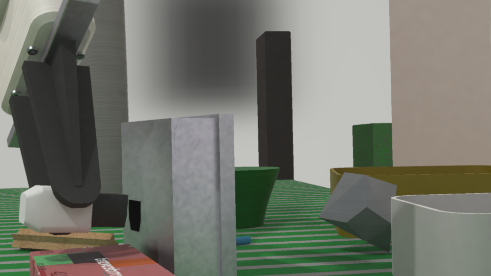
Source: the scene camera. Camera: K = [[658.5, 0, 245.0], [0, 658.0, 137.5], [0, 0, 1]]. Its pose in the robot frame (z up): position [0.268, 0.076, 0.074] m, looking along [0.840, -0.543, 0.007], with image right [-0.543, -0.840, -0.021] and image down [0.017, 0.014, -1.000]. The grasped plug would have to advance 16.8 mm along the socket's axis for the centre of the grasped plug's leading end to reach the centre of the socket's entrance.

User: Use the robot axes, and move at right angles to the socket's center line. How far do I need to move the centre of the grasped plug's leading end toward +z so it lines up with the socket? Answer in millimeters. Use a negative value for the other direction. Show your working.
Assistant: Move toward the bottom of the picture ≈ 3.1 mm, along [-0.11, 0.00, -0.99]
Move away from the viewer ≈ 25.1 mm, along [0.99, 0.00, -0.11]
z: 3.1 × -0.99 + 25.1 × -0.11 = -5.8 mm
Answer: -5.8

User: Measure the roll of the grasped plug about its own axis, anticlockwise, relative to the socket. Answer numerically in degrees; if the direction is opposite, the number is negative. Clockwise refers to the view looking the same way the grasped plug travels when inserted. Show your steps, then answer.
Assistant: Across its leading end, its midline runs from [120, 226] to [122, 194]
Matched to the socket, that would run from [120, 226] to [122, 194]
So it's rolled about 0°
Answer: 0

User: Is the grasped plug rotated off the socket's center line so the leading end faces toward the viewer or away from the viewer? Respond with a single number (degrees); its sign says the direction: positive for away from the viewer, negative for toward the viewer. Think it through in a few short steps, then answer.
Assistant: If it were straight, the grasped plug would be seen about 68° from end-on
It's seen about 69° from end-on
Its rear end leans 69 - 68 = 1° away from the viewer, so its leading end points toward the viewer
Answer: -1

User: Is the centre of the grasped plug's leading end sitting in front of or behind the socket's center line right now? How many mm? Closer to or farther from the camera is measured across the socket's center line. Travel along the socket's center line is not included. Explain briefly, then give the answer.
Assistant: Leading end at [121, 210], socket at [134, 215]
Gap along the axis ≈ 16.8 mm
Pushed straight in, it lands at [155, 207]
Its miss has a component of 21.3 px toward the viewer
Scale that way ≈ 0.85 px/mm
Offset = 21.3 / 0.85 = 25.1 mm
Answer: In front, 25.1 mm

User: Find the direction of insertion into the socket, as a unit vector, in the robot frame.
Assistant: [0.00, -1.00, 0.00]

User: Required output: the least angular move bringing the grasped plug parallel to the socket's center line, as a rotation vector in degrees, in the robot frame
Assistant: [-5, 0, 2]

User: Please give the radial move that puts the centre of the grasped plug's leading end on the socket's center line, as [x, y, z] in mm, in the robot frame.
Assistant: [24.6, 0.0, -5.8]

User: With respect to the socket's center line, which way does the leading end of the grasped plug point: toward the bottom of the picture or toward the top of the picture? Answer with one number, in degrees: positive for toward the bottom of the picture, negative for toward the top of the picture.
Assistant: 5

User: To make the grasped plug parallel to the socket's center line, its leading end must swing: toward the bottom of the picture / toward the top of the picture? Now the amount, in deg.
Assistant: Up, 5°

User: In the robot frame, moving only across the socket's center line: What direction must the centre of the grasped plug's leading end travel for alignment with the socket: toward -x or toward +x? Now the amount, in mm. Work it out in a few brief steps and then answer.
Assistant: Move toward the bottom of the picture ≈ 3.1 mm, along [-0.11, 0.00, -0.99]
Move away from the viewer ≈ 25.1 mm, along [0.99, 0.00, -0.11]
x: 3.1 × -0.11 + 25.1 × 0.99 = 24.5 mm
Answer: +x, 24.5 mm

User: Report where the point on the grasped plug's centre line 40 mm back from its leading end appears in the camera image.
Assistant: [31, 208]

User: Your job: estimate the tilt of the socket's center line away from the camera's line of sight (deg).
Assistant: 67°

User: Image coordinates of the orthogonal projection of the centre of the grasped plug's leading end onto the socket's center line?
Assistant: [102, 218]
